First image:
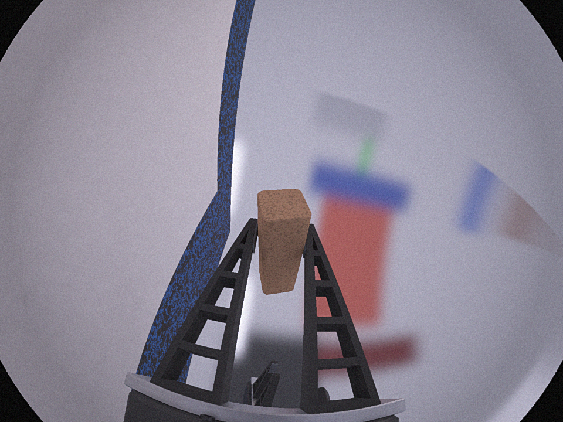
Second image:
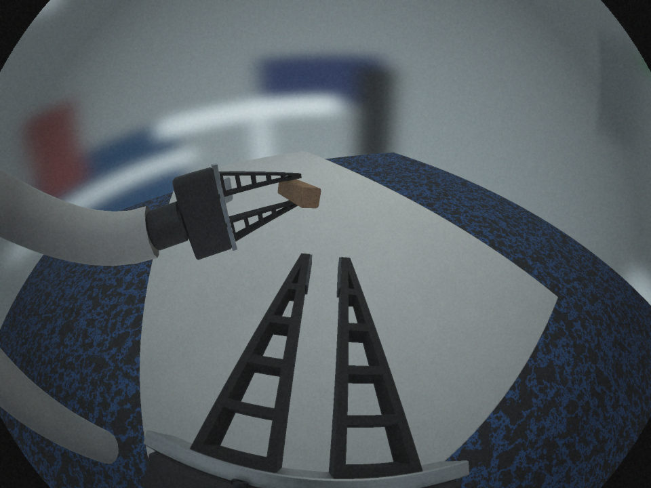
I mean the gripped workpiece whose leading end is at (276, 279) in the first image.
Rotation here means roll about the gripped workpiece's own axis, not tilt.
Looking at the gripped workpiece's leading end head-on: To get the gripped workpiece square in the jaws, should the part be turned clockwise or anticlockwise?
Anticlockwise
